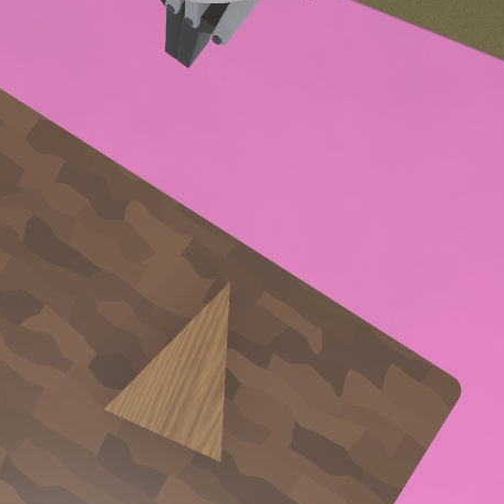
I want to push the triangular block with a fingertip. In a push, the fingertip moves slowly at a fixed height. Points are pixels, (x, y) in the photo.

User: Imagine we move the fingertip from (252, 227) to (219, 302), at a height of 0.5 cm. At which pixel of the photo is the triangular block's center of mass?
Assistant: (184, 383)

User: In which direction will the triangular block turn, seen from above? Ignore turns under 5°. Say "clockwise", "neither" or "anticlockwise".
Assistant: neither
